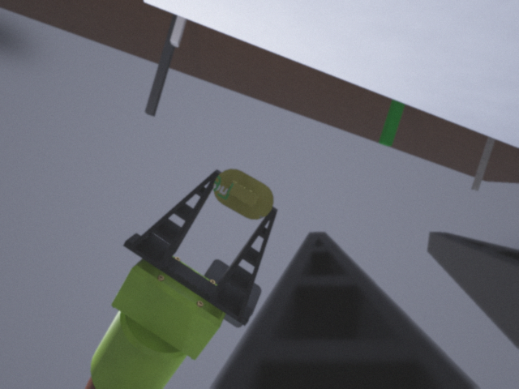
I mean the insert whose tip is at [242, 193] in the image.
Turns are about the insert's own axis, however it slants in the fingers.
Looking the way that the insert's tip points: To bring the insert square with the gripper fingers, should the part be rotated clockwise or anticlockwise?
Anticlockwise
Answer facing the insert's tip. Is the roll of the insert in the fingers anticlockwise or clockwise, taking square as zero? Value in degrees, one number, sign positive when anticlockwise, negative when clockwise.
4
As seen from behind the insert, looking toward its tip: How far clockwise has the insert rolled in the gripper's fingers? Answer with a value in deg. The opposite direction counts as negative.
4
